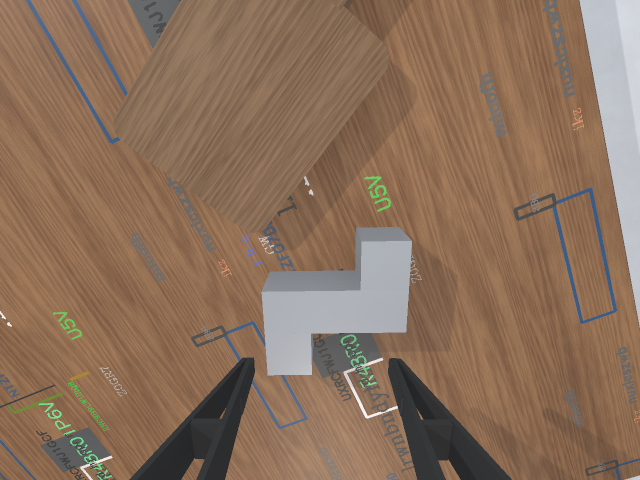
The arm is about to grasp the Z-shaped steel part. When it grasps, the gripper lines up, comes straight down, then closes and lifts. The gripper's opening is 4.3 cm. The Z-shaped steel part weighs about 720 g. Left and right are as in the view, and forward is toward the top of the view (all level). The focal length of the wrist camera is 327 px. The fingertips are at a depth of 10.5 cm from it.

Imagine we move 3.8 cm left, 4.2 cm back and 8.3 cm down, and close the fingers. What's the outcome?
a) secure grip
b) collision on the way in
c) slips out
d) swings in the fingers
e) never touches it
b

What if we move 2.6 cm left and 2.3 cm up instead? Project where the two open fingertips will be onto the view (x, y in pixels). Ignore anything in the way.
(134, 424) and (304, 425)

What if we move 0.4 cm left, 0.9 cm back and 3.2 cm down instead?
(261, 334) and (363, 334)

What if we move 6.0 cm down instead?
(278, 286) and (364, 286)

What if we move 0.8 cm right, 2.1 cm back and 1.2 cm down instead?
(284, 390) and (398, 391)

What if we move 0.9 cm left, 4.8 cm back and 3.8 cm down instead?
(257, 398) and (347, 398)

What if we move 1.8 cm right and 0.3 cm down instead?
(312, 359) and (442, 359)

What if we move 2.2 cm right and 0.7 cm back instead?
(323, 382) and (454, 383)

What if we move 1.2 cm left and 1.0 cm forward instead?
(214, 337) and (351, 338)
